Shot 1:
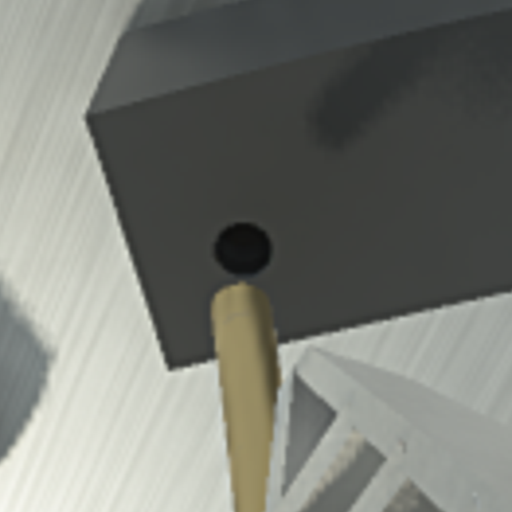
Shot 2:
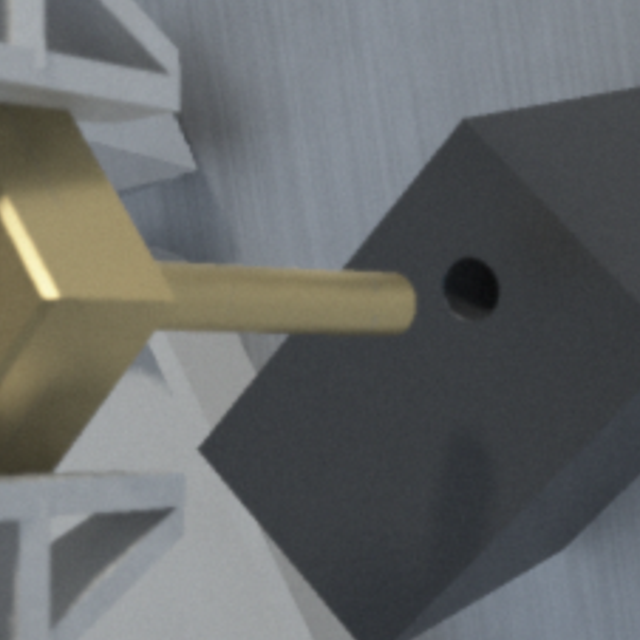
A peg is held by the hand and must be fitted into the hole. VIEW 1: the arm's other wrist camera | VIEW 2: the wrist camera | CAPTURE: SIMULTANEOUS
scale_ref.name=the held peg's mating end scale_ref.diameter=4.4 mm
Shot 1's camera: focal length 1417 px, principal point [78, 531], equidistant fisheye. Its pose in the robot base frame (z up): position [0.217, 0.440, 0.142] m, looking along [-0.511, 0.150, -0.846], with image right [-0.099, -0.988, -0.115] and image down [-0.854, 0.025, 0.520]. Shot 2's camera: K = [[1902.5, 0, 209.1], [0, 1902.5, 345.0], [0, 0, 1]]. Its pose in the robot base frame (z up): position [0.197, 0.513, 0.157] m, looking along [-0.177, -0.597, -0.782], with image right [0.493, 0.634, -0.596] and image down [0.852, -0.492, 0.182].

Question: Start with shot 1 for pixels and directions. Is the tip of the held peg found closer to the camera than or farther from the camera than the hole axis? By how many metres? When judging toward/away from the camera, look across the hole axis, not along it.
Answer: Farther, 0.0007 m
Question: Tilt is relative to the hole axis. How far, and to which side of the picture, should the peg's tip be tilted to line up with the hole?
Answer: 6° to the right
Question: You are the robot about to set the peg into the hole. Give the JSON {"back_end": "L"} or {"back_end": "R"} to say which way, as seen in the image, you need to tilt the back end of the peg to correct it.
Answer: {"back_end": "L"}
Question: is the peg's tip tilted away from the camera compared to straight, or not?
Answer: no
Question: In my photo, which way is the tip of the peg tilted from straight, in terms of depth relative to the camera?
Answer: Toward the camera
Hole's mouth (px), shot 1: [243, 250]
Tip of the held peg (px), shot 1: [240, 307]
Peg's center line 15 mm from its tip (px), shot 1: [259, 445]
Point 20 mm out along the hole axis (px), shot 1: [240, 350]
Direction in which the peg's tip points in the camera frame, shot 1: [0.00, -0.72, 0.69]
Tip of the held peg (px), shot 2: [392, 304]
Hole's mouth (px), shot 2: [470, 289]
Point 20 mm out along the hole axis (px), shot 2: [322, 337]
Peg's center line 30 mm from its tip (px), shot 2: [42, 292]
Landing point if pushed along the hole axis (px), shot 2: [467, 280]
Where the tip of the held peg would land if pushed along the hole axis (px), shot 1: [242, 258]
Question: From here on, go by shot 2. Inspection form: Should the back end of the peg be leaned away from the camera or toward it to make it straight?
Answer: The back end should be leaned 9° toward the camera.
